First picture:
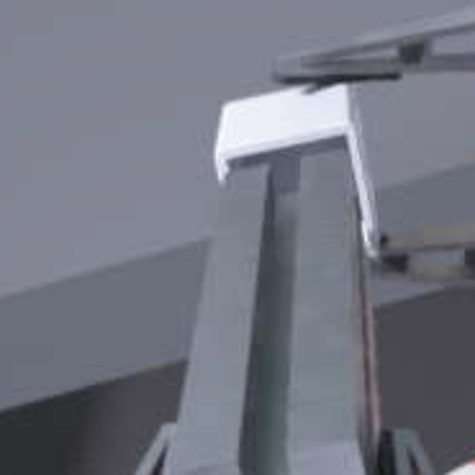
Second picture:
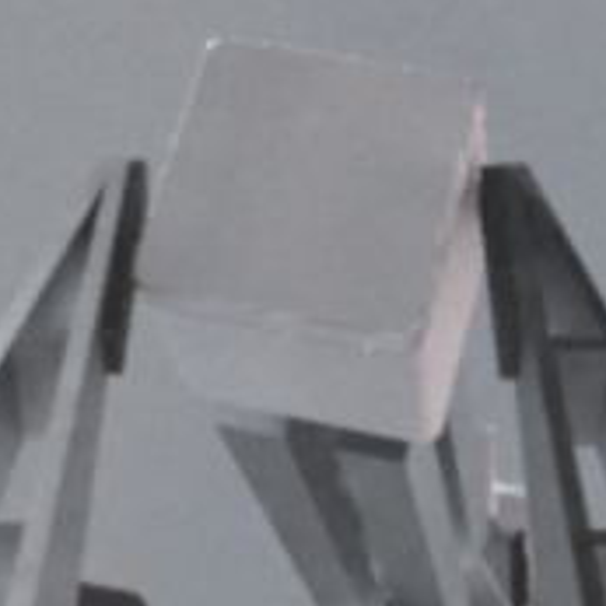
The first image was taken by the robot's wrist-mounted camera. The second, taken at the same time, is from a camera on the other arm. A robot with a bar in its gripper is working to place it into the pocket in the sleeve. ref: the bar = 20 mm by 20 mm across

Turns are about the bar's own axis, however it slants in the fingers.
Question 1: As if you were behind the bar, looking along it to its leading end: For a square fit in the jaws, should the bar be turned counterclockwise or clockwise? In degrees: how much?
13.7° clockwise
